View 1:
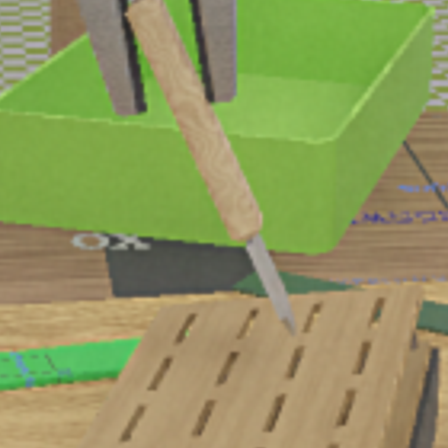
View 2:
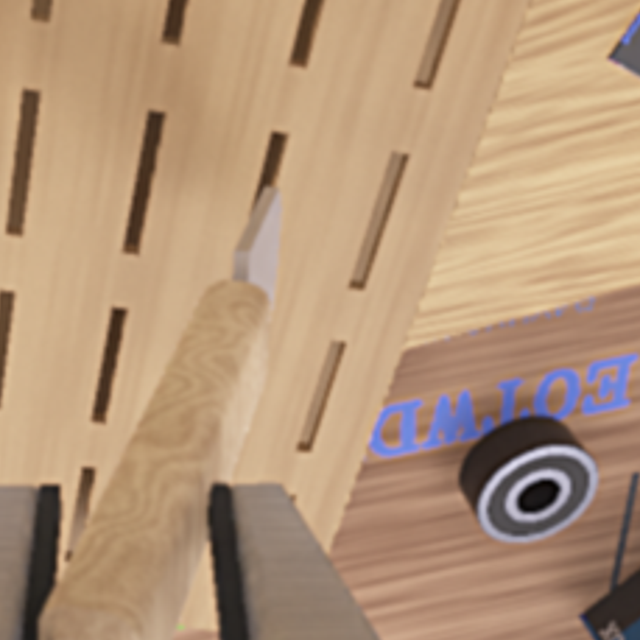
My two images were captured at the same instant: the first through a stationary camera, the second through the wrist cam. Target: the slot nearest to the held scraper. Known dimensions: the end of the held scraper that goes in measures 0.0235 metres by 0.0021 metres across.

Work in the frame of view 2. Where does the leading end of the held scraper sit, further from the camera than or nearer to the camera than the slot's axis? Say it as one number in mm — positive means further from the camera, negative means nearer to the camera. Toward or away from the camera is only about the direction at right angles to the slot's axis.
1.8

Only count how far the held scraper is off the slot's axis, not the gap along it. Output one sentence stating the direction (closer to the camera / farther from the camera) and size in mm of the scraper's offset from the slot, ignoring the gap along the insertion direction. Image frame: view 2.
The scraper is 1.8 mm farther from the camera.

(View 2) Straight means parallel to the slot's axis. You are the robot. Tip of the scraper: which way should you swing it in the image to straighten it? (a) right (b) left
b

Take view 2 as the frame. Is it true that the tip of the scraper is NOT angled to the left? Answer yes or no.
yes

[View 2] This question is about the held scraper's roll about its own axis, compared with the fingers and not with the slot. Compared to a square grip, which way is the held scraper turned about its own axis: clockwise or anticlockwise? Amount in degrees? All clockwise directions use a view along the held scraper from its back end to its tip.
0.3 degrees clockwise

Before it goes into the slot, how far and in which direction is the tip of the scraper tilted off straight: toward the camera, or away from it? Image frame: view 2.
6.3° away from the camera

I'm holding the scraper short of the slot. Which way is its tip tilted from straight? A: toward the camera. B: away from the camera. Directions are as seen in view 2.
B

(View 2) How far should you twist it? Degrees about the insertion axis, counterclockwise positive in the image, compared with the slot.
-10.4
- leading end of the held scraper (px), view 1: [294, 330]
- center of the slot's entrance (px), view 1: [294, 362]
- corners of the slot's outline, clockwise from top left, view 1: [296, 346], [306, 345], [293, 379], [282, 380]
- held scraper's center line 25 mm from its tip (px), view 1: [258, 251]
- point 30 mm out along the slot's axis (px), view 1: [279, 262]
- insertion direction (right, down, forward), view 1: [0.12, 0.94, 0.32]
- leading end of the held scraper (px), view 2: [275, 241]
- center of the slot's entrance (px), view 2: [261, 204]
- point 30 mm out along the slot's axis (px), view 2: [280, 295]
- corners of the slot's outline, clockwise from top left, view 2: [271, 130], [289, 133], [252, 273], [235, 270]
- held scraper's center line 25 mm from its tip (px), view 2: [245, 313]
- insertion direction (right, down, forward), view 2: [0.00, -0.63, 0.78]
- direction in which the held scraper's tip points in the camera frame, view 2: [0.27, -0.57, 0.77]
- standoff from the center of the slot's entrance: 10.1 mm
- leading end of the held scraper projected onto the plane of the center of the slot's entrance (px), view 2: [269, 213]
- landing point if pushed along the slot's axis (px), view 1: [299, 363]

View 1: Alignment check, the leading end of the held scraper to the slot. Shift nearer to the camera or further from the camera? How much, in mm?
1.5 mm further

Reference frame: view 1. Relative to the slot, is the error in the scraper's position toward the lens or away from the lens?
Toward the lens

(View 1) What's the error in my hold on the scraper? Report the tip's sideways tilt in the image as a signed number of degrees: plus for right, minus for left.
15.3°

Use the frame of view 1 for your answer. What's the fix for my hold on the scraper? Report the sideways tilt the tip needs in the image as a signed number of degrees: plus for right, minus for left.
-15.3°
